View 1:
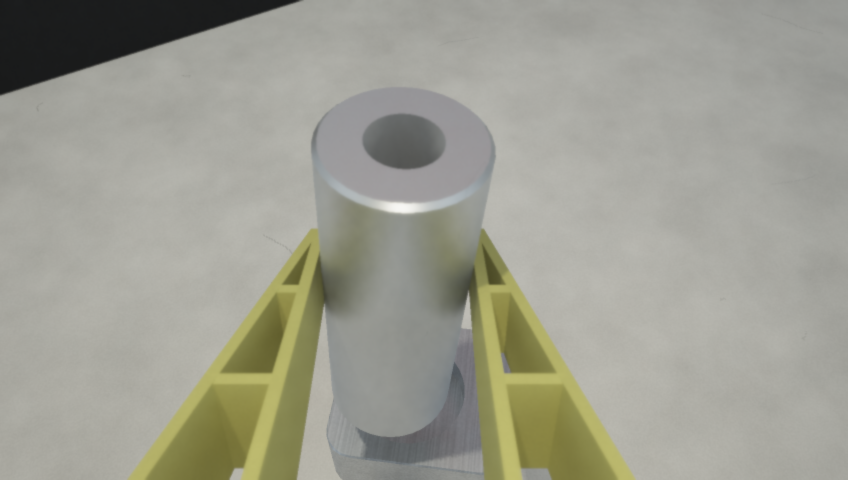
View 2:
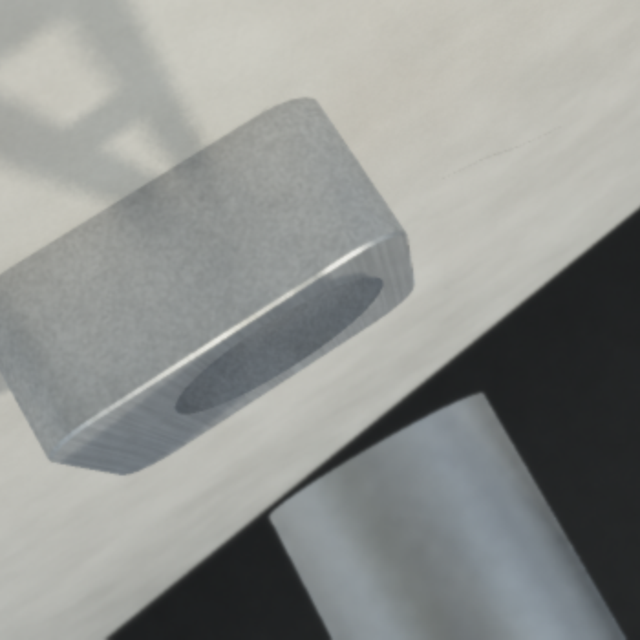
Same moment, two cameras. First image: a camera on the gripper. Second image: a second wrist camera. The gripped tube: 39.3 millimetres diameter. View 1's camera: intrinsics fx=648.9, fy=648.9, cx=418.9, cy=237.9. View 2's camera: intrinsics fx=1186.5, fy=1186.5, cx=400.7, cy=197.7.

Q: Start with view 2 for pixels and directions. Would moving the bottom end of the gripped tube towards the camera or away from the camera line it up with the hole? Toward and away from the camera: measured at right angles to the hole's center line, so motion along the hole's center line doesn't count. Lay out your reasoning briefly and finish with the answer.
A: View 2: tip at (378, 455), hole at (281, 346)
View 1: tip at (390, 380), hole at (408, 389)
Let g be the gap along the axis, d the offset away from view 2's camera, and s the offset to the right in view 2
s ≈ 4.0 mm
In view 2 it looks 23.1 mm out along the axis: 0.98 g + 0.21 d = 23.1
In view 1 it looks 3.0 mm out along the axis: 0.46 g + 0.87 d + 0.17 s = 3.0
Solving: g = 25.9 mm, d = -11.0 mm
Answer: away

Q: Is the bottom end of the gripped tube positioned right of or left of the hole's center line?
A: right

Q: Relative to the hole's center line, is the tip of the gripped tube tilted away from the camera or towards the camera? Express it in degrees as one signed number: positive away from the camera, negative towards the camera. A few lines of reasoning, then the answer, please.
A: If it were straight, the gripped tube would be seen about 85° from end-on
It's seen about 86° from end-on
Its rear end leans 86 - 85 = 1° away from the camera, so its tip points towards the camera
Answer: -1

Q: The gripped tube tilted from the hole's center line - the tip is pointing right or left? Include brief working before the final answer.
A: Tip at (378, 455)
30 mm back along its center line: (472, 627)
If it were straight, that would be at (482, 621)
The difference has a component of 11.8 px left
At about 6.53 px/mm, that's 11.8 / 6.53 = 1.8 mm
Its rear end leans asin(1.8 / 30) = 3° that way, so its tip points right
Answer: right
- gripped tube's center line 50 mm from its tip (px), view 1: (395, 294)
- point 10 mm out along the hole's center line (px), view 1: (408, 376)
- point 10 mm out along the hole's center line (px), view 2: (311, 394)
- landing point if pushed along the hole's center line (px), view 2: (294, 322)
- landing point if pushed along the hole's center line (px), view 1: (393, 414)
